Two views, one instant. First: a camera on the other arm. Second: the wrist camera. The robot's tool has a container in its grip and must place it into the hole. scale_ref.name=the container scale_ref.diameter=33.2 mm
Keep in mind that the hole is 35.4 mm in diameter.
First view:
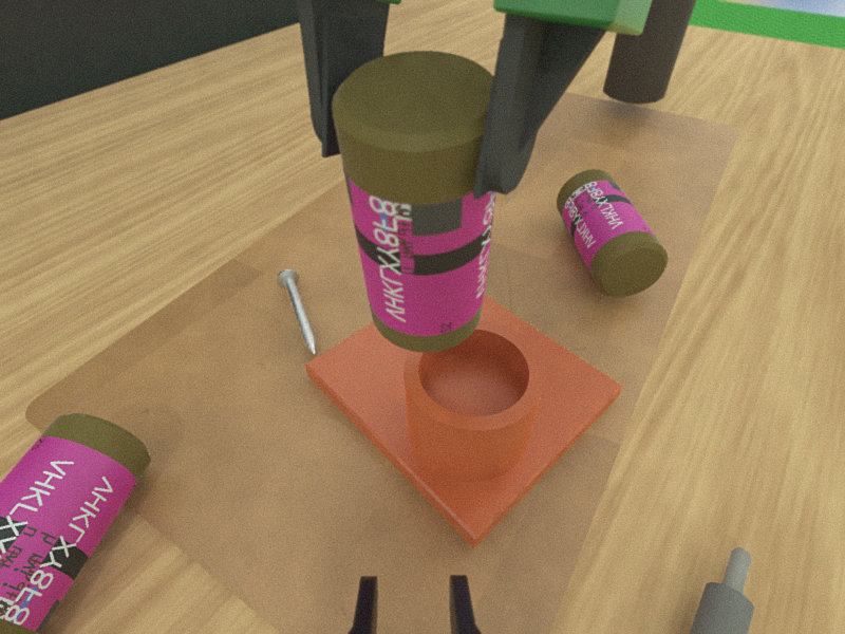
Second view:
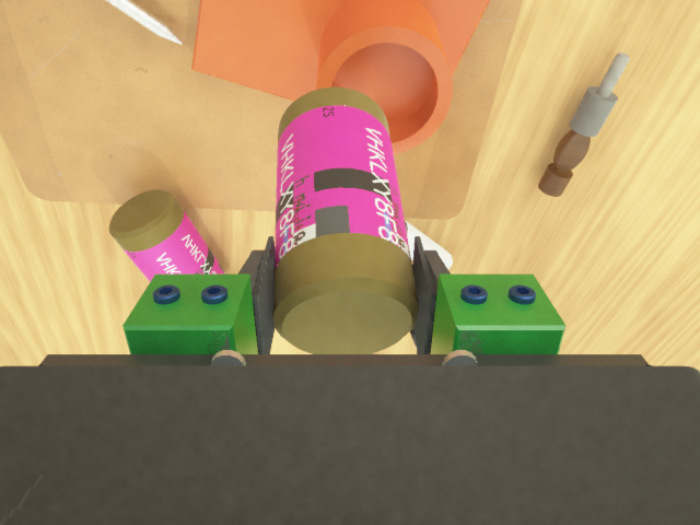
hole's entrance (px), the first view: (473, 369)
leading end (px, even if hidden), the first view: (426, 309)
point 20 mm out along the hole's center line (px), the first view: (477, 326)
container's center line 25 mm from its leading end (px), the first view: (424, 251)
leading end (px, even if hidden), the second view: (333, 131)
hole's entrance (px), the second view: (384, 97)
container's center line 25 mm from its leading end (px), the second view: (337, 189)
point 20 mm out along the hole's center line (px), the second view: (387, 129)
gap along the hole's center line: 20.1 mm
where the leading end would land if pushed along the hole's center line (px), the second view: (334, 99)
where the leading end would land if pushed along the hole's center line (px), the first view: (427, 352)
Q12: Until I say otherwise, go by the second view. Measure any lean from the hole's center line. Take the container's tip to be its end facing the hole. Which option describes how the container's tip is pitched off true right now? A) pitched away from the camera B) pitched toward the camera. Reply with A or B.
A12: B
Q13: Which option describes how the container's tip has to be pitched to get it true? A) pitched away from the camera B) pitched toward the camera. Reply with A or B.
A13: A
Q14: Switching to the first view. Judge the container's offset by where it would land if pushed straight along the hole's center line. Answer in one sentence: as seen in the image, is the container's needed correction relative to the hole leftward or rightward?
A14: Its needed correction is rightward.
